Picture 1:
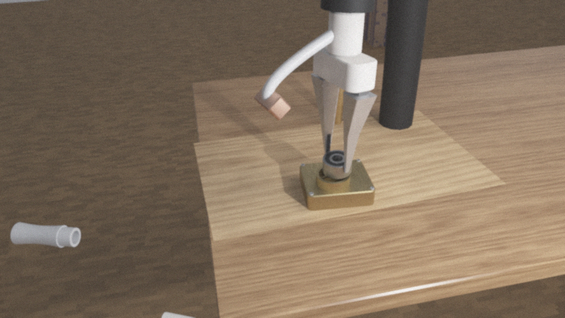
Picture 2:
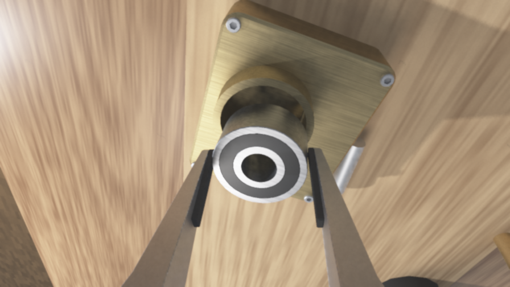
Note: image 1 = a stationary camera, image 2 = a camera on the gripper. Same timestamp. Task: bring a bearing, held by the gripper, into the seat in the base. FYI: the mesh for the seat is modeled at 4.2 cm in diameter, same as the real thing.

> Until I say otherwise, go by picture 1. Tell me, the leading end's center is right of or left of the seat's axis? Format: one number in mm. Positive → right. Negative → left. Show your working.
Leading end at (337, 169), seat at (333, 173)
Gap along the axis ≈ 4.2 mm
Pushed straight in, it lands at (336, 172)
Its miss has a component of 3.7 px right
Scale that way ≈ 0.69 px/mm
Offset = 3.7 / 0.69 = 5.4 mm
Answer: 5.4

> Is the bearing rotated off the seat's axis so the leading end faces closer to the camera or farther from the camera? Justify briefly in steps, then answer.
If it were straight, the bearing would be seen about 56° from end-on
It's seen about 51° from end-on
Its rear end leans 56 - 51 = 5° closer to the camera, so its leading end points farther from the camera
Answer: Farther

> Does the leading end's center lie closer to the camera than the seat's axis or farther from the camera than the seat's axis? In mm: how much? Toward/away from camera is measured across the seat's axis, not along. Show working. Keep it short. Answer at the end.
Picture 1: leading end at (337, 169), seat at (333, 173)
Picture 2: leading end at (264, 142), seat at (262, 125)
Let g be the gap along the axis, d the offset away from picture 1's camera, and s the offset to the right in picture 1
s ≈ 5.4 mm
In picture 1 it looks 6.2 mm out along the axis: 0.83 g + 0.56 d = 6.2
In picture 2 it looks 1.9 mm across the axis (right is positive): 0.89 d - 0.46 s = 1.9
Solving: g = 4.1 mm, d = 4.9 mm
Answer: 4.9 mm farther

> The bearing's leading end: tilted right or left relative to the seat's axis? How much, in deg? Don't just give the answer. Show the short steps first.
Leading end at (337, 169)
20 mm back along its center line: (337, 158)
If it were straight, that would be at (337, 158)
The difference has a component of 0.3 px left
At about 0.7 px/mm, that's 0.3 / 0.7 = 0.4 mm
Its rear end leans asin(0.4 / 20) = 1° that way, so its leading end points right
Answer: 1° right
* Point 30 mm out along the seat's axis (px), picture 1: (333, 156)
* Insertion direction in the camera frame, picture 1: [0.02, 0.84, 0.54]
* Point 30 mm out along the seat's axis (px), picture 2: (258, 166)
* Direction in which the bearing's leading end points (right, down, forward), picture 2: [0.14, -0.55, 0.82]
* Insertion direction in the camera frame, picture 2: [0.08, -0.61, 0.79]
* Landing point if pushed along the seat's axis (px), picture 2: (265, 137)

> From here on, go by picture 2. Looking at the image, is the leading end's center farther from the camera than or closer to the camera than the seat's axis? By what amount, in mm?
7.1 mm farther

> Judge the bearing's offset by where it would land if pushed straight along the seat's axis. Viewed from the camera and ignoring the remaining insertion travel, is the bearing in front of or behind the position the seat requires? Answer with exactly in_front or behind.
behind

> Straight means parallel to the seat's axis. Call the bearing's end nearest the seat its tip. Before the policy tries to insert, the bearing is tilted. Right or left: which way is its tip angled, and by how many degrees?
Right, 4 degrees

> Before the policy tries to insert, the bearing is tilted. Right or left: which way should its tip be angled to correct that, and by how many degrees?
Left, 4 degrees

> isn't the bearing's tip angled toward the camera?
no

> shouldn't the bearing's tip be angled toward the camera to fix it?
yes
